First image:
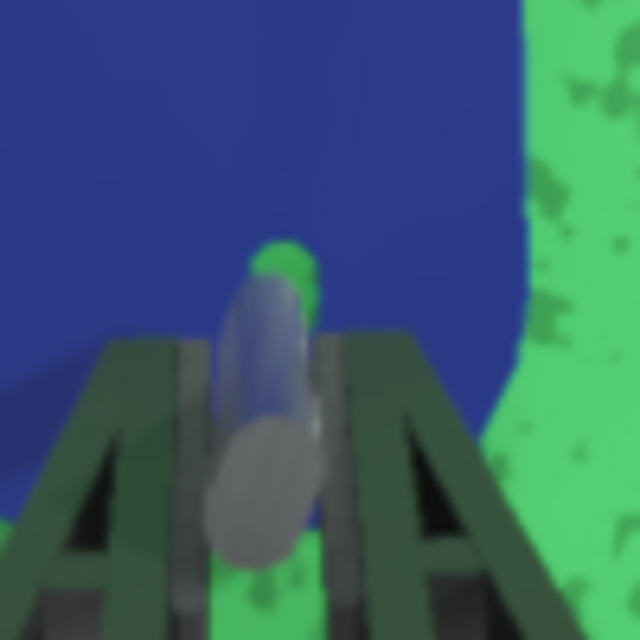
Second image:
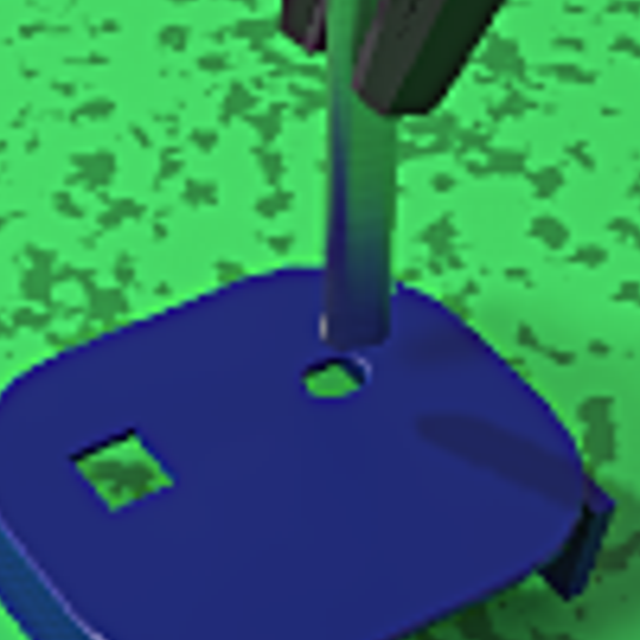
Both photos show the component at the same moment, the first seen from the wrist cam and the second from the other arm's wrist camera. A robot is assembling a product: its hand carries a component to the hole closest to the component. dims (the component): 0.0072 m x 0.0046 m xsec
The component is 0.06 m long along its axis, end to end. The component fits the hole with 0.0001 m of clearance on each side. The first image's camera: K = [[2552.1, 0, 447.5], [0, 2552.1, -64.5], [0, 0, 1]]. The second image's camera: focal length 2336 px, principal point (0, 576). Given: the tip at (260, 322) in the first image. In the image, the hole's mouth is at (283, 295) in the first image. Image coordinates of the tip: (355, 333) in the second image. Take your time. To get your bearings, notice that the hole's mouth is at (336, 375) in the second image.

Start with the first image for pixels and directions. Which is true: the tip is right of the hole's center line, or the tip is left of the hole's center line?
Left

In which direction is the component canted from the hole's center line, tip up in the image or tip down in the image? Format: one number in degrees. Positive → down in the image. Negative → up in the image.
+7

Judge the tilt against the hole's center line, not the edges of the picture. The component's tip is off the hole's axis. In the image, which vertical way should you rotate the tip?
Up
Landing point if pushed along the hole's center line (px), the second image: (344, 382)

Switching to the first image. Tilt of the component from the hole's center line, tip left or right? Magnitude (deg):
Left, 4 deg

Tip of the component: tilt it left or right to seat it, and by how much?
Right by 4°
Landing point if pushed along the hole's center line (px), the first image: (266, 297)
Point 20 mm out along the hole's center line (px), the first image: (267, 368)

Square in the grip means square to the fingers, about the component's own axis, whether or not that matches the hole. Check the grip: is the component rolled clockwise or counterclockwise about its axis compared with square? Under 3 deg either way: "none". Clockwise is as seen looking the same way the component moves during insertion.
Clockwise
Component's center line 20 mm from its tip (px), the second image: (360, 189)
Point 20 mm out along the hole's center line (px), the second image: (366, 237)
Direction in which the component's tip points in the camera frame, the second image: [0.09, 0.63, 0.77]

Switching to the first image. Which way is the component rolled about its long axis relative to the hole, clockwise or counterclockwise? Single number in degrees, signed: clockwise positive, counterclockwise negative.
+23

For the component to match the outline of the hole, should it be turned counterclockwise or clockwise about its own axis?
Counterclockwise
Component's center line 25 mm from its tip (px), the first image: (261, 377)
